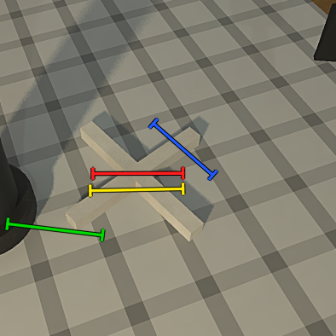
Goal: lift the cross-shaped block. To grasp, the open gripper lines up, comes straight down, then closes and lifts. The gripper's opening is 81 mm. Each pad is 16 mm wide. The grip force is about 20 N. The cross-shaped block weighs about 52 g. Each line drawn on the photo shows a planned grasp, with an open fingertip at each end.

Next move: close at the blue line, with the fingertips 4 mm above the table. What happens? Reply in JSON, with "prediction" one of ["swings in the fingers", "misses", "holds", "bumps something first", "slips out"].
{"prediction": "holds"}
